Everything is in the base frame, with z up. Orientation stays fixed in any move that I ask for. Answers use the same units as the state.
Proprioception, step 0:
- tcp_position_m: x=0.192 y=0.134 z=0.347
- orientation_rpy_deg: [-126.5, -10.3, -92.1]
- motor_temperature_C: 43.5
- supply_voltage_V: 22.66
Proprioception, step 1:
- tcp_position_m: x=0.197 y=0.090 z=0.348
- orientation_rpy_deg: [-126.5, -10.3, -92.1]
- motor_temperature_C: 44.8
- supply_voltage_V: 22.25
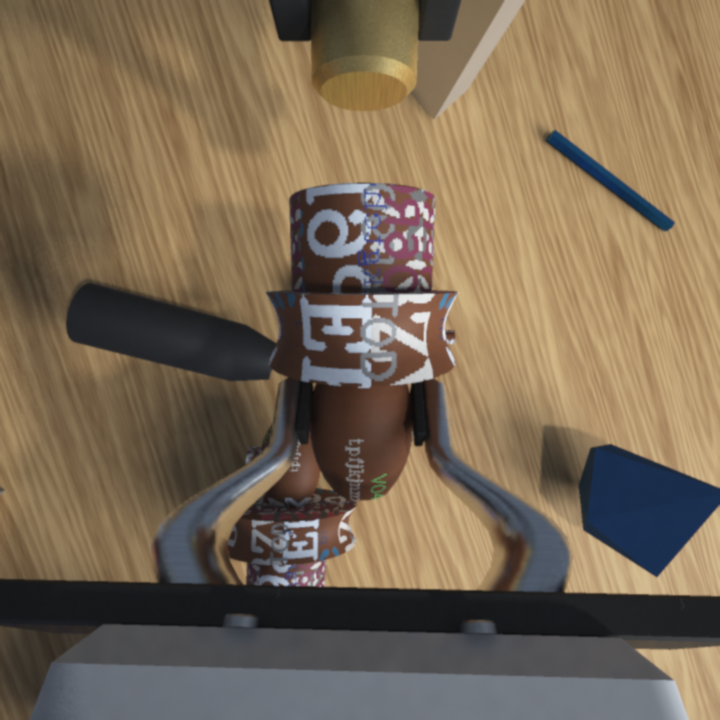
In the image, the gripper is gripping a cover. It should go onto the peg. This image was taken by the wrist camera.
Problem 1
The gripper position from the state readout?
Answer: x=0.197 y=0.090 z=0.348
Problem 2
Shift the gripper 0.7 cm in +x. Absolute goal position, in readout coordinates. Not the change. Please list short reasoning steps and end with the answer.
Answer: Now at x=0.197 y=0.090 z=0.348
Move by x=0.007 y=0.000 z=0.000
x: 0.197 + 0.007 = 0.204
y: 0.090 + 0.000 = 0.090
z: 0.348 + 0.000 = 0.348
Final answer: x=0.204 y=0.090 z=0.348
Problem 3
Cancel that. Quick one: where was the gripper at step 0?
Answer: x=0.192 y=0.134 z=0.347
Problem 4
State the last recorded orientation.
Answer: [-126.5, -10.3, -92.1]
